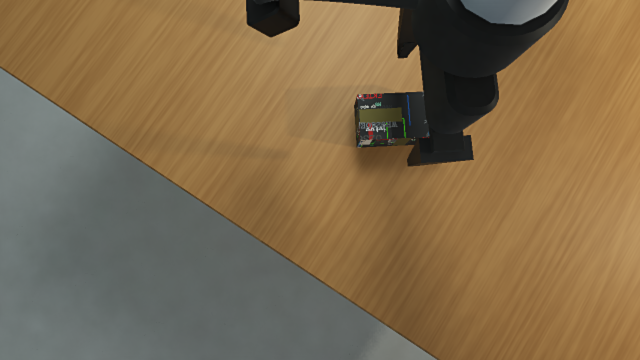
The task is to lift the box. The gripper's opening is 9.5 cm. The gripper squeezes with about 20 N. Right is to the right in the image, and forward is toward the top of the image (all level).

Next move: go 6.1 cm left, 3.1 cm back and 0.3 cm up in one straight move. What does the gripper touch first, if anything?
Nothing
